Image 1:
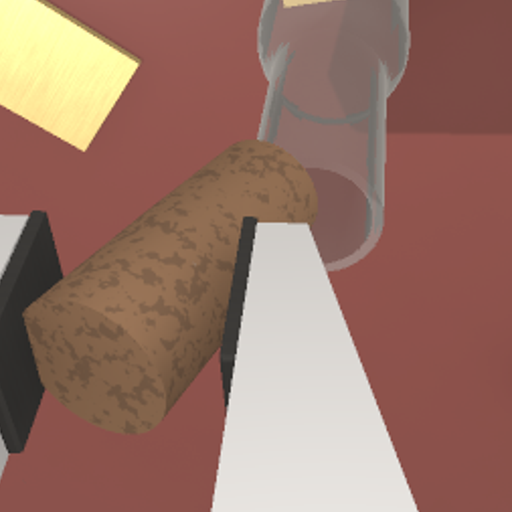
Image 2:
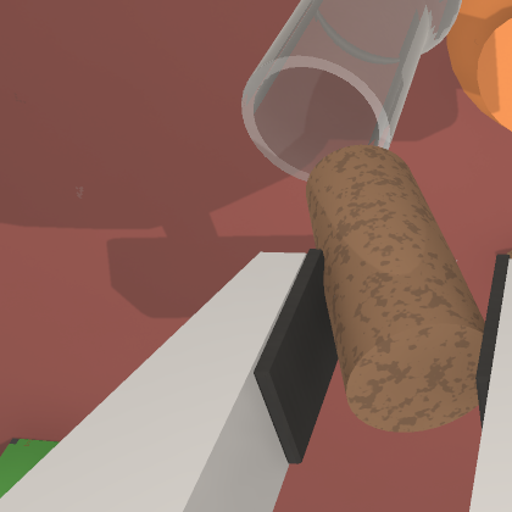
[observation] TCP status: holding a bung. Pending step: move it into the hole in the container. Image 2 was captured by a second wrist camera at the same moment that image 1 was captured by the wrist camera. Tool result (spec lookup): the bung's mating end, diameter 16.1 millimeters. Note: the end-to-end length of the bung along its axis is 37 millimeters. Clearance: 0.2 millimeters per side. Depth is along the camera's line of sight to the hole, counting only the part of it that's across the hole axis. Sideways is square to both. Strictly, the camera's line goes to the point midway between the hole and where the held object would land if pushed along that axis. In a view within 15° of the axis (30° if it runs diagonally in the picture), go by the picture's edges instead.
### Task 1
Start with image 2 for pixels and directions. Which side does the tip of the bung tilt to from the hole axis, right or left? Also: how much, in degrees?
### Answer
Left, 20°
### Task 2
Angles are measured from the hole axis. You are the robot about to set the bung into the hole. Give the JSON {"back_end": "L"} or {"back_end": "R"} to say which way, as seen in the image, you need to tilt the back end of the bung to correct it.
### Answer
{"back_end": "L"}
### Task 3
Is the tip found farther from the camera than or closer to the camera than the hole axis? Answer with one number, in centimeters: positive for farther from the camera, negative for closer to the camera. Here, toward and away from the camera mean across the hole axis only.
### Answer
0.38
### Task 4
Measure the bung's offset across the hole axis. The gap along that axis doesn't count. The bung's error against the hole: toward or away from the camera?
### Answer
Away
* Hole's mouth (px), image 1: [313, 218]
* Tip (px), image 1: [266, 191]
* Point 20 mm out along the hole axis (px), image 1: [301, 316]
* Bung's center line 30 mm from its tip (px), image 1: [131, 328]
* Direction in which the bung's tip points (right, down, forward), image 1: [0.38, -0.58, 0.73]
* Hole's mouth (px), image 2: [317, 124]
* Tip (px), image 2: [361, 190]
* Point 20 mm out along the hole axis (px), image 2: [276, 208]
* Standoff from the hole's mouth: 0.47 cm
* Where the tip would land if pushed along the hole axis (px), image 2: [368, 172]
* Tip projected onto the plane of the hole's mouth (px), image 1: [270, 171]
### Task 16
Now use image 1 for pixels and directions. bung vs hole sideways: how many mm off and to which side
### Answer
6.6 mm, left
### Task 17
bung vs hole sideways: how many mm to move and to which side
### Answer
6.6 mm, right
